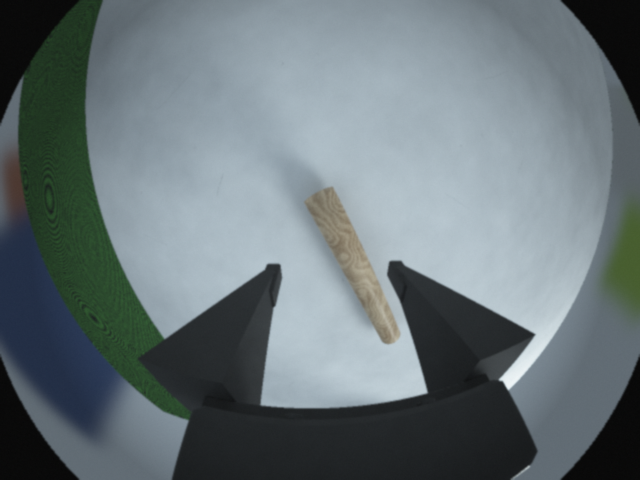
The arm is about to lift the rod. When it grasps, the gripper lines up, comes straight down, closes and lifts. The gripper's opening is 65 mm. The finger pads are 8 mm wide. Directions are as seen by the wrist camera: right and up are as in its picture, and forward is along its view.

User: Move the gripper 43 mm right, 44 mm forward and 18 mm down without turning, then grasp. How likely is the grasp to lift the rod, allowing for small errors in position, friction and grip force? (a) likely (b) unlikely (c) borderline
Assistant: c
